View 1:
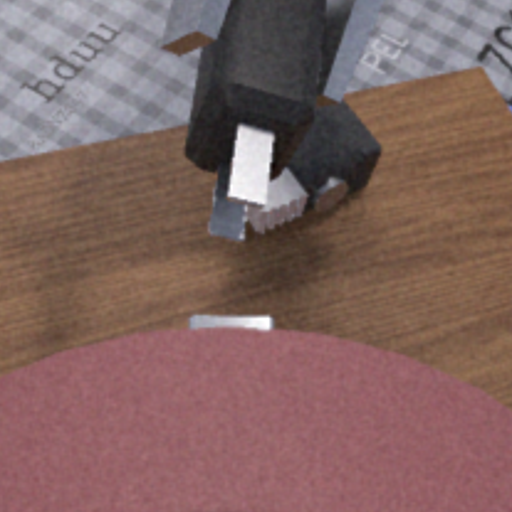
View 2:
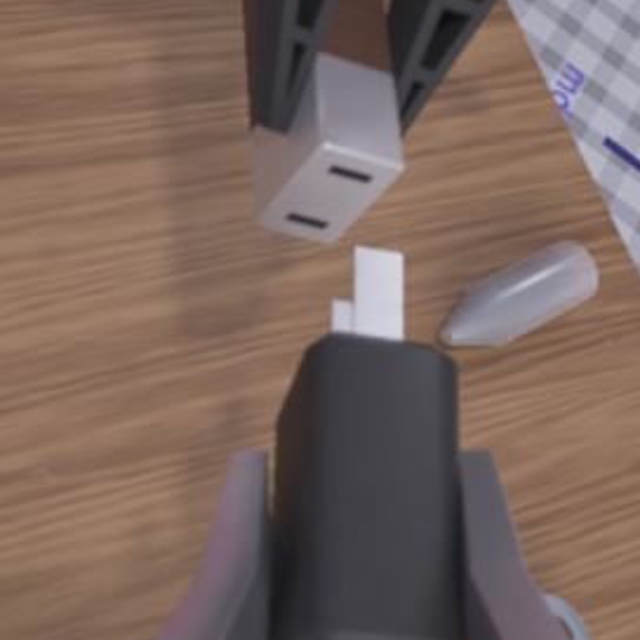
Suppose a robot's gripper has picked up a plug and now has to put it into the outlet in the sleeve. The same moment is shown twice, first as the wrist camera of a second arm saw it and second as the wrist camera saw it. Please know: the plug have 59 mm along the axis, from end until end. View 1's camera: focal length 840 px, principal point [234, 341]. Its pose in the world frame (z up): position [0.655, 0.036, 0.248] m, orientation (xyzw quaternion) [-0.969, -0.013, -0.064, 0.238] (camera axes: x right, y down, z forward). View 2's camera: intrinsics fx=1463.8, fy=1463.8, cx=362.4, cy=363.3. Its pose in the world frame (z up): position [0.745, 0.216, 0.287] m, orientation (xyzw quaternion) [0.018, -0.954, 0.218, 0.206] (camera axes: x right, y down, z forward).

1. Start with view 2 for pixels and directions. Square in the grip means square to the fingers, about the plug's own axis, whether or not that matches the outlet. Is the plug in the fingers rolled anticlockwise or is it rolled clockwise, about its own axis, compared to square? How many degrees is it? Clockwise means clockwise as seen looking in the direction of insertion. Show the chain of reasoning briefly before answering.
Across its tip, its midline runs from [342, 275] to [388, 282]
Square in the fingers, that would run from [342, 278] to [388, 278]
So it's rolled about 14° clockwise
Final answer: 14° clockwise
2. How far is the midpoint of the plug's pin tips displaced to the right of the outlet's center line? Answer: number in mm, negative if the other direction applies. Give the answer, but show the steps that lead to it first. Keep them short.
Tip at [365, 278], outlet at [328, 198]
Gap along the axis ≈ 18.9 mm
Pushed straight in, it lands at [354, 165]
Its miss has a component of 28.9 px to the right
Scale that way ≈ 6.98 px/mm
Offset = 28.9 / 6.98 = 4.1 mm
Final answer: 4.1
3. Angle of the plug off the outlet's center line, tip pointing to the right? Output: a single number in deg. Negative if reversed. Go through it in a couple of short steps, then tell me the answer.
Tip at [365, 278]
50 mm back along its center line: [361, 628]
If it were straight, that would be at [401, 635]
The difference has a component of 39.4 px to the left
At about 8.51 px/mm, that's 39.4 / 8.51 = 4.6 mm
Its rear end leans asin(4.6 / 50) = 5° that way, so its tip points to the right
Final answer: 5
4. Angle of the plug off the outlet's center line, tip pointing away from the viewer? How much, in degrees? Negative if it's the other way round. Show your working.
If it were straight, the plug would be seen about 58° from end-on
It's seen about 55° from end-on
Its rear end leans 58 - 55 = 3° toward the viewer, so its tip points away from the viewer
Final answer: 3
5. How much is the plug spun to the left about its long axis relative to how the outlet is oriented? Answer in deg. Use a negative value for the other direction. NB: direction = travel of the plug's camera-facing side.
16
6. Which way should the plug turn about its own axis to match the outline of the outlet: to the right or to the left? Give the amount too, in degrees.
16° right
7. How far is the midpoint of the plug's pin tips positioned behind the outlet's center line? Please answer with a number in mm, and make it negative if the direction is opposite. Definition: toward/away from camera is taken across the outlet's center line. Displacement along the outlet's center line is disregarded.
-7.4
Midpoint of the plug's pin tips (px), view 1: [234, 222]
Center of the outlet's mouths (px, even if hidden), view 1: [230, 341]
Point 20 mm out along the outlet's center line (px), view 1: [231, 241]
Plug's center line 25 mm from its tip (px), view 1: [250, 107]
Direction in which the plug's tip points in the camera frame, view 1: [-0.12, 0.91, -0.40]
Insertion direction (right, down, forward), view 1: [0.00, 0.92, -0.40]
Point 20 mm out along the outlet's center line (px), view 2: [338, 316]
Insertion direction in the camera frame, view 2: [-0.08, -0.87, 0.48]
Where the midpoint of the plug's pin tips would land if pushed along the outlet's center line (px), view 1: [234, 320]
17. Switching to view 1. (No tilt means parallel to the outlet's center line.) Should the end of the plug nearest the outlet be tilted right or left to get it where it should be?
right
